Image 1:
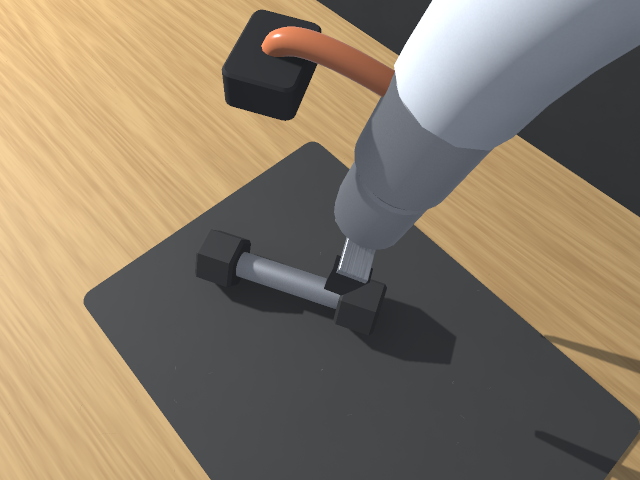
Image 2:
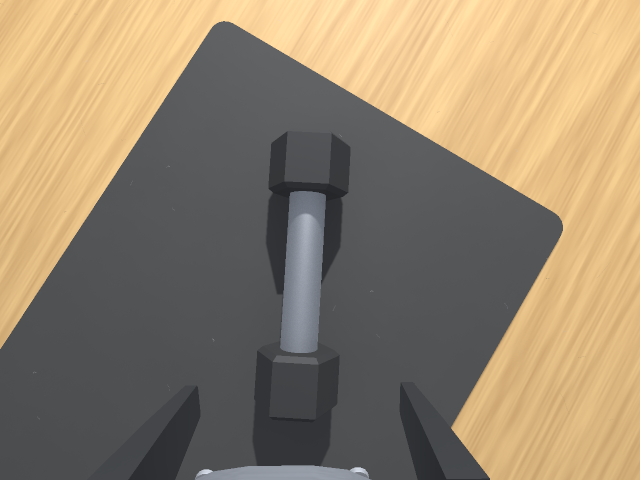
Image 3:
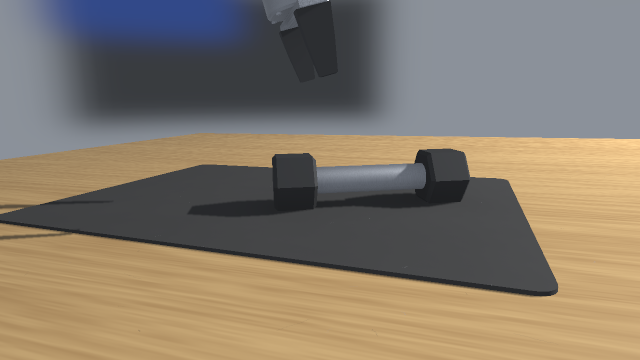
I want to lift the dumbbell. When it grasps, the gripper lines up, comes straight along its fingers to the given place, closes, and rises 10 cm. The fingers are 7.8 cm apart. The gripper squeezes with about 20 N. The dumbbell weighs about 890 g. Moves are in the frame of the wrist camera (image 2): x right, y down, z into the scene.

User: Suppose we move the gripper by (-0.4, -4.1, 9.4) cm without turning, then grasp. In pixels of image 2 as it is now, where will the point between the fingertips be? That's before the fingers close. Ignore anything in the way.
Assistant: (301, 270)

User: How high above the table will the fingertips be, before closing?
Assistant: 2.0 cm

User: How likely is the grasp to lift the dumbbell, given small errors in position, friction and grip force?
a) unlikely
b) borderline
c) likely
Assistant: c

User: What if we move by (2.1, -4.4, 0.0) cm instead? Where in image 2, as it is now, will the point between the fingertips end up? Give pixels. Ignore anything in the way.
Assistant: (354, 285)

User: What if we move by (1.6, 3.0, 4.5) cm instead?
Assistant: (336, 416)

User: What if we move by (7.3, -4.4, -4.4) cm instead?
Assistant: (570, 309)

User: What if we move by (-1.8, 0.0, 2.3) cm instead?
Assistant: (263, 375)

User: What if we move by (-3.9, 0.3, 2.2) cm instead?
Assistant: (216, 382)

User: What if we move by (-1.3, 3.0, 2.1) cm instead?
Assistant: (272, 442)

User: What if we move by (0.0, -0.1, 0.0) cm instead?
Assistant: (299, 394)

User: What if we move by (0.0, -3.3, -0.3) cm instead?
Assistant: (298, 314)
